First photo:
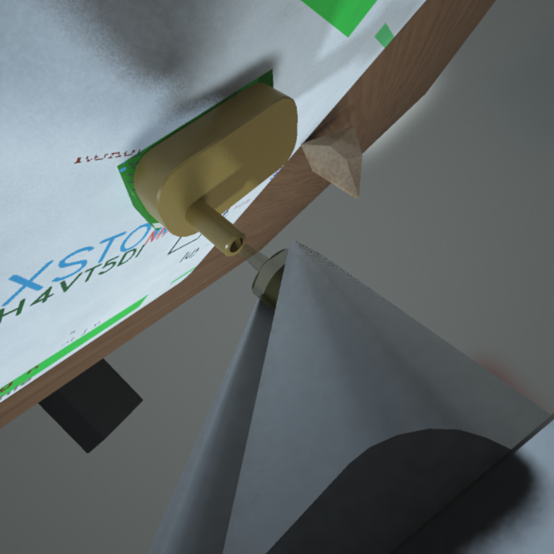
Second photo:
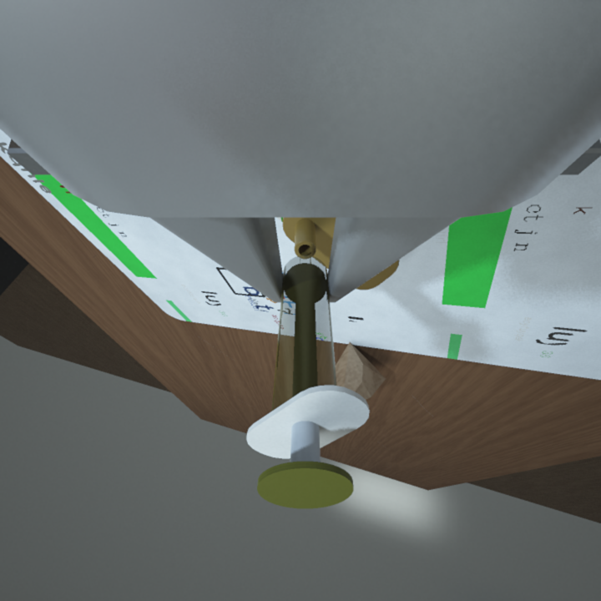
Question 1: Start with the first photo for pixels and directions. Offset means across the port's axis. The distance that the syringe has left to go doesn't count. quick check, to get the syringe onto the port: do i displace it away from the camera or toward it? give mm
toward the camera, 1.4 mm
